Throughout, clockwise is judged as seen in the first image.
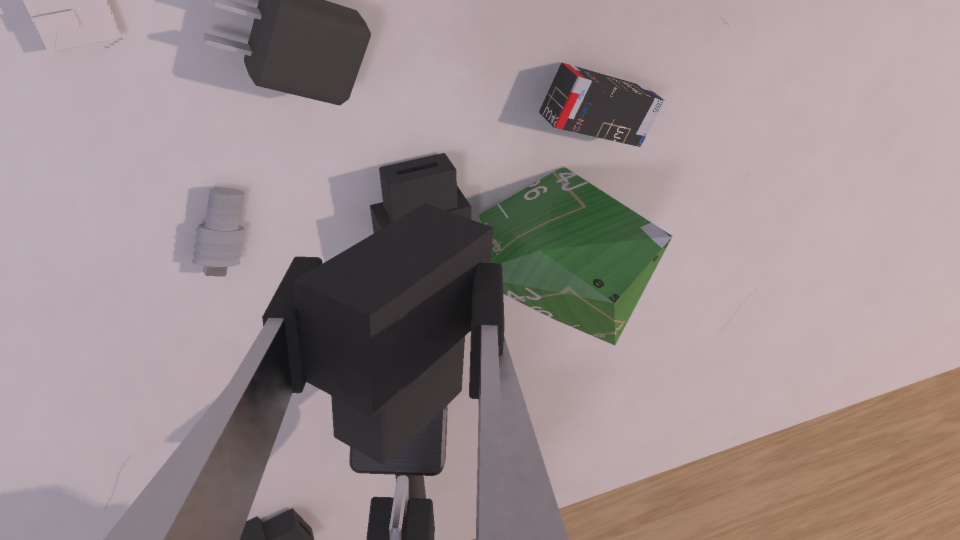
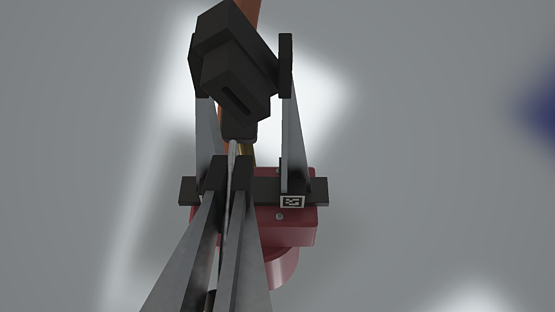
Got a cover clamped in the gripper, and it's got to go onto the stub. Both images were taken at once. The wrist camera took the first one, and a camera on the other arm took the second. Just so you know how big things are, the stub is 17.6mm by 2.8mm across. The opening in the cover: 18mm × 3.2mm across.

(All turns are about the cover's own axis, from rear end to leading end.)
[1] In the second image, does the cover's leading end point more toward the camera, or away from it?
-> toward
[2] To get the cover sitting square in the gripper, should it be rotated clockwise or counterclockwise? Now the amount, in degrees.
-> counterclockwise, 32°
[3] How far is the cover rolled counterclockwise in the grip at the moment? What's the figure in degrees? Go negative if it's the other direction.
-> -32
